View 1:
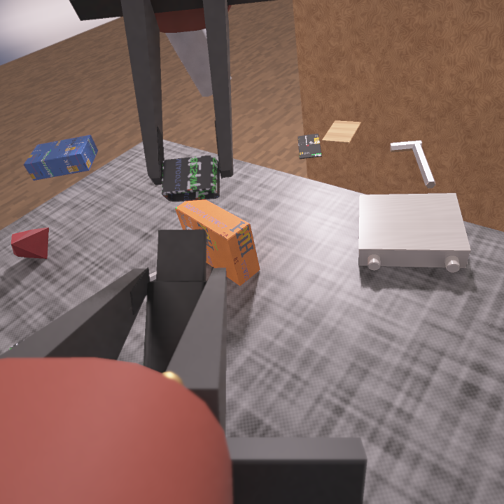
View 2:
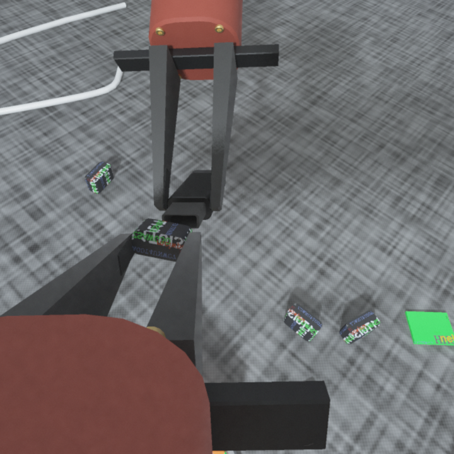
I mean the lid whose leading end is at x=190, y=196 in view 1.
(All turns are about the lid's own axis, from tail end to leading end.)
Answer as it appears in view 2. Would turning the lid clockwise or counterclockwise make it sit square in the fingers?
counterclockwise
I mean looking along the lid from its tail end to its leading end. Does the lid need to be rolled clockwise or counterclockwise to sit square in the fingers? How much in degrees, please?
counterclockwise, 11°
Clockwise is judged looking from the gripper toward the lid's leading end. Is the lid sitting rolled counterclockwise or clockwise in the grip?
clockwise
